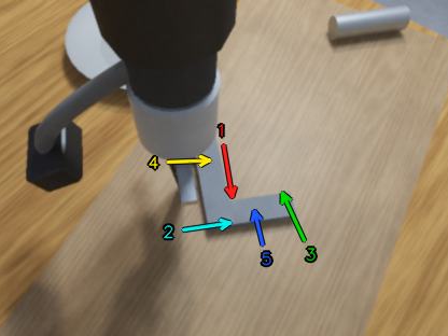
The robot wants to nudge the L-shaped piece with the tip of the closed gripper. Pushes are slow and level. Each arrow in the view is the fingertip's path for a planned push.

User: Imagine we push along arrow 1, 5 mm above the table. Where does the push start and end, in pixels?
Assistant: From (223, 145) to (232, 196)

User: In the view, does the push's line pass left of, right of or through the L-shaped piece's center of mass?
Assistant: Through it

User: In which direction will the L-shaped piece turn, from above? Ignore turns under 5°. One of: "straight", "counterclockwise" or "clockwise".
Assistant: straight
